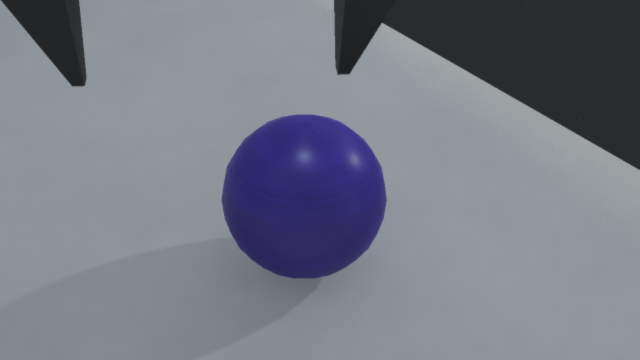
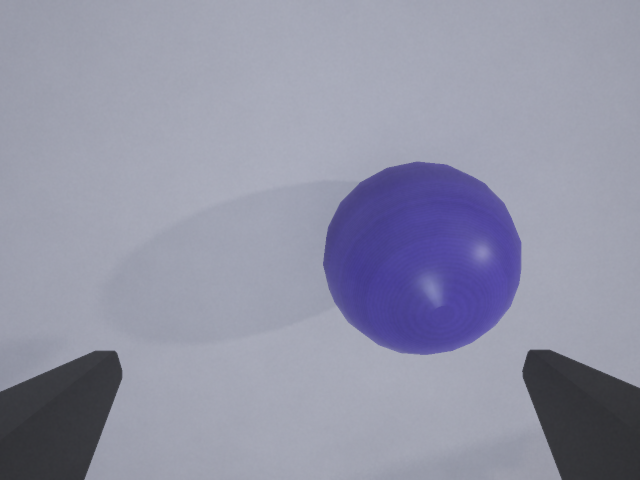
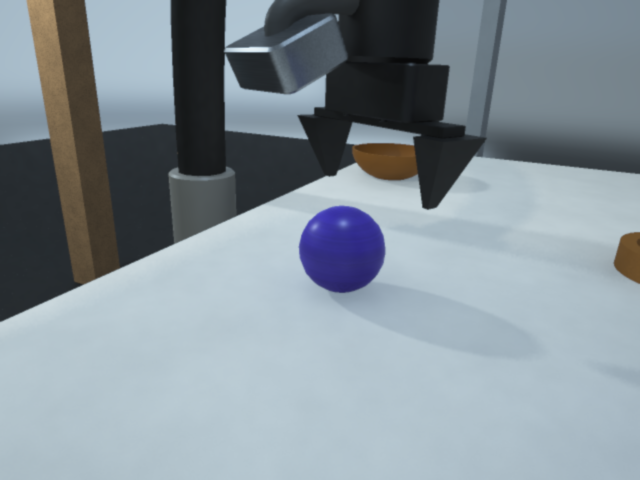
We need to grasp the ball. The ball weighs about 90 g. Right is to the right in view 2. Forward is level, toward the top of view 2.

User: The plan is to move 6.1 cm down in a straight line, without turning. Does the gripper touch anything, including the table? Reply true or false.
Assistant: true
